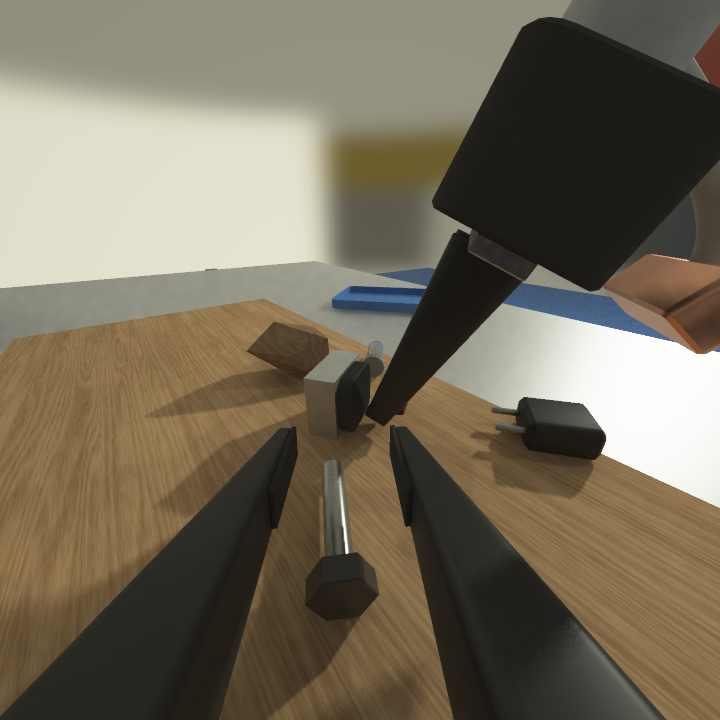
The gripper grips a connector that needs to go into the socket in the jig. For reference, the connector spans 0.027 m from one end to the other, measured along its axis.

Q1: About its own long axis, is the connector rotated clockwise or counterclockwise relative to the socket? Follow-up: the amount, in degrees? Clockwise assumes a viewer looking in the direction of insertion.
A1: Can't tell exactly from this view: probably between 19.0° clockwise and 10.0° counterclockwise. A closer look or another angle would help.
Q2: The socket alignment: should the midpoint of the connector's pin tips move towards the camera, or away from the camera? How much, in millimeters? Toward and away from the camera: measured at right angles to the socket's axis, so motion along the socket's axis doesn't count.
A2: Hard to tell from this view: somewhere between 8.0 mm towards and 4.0 mm away. A closer look or another angle would help.
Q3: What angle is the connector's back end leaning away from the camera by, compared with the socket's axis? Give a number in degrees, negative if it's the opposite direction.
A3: -8.8
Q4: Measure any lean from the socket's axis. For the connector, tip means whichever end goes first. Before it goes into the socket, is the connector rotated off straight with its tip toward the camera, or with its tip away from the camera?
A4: It's rotated with its tip away from the camera.
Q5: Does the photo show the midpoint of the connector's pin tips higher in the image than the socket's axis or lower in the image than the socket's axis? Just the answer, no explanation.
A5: Higher
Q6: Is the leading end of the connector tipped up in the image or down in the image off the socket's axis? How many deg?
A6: Down, 12.4°
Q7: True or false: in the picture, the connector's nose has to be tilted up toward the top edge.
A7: True
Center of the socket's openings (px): (361,410)
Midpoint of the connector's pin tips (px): (367,408)
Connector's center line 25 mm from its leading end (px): (402,406)
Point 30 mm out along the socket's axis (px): (405,418)
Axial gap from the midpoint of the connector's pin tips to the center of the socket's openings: 3.1 mm
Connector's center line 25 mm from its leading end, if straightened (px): (403,415)
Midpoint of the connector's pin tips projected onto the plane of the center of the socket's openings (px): (362,408)
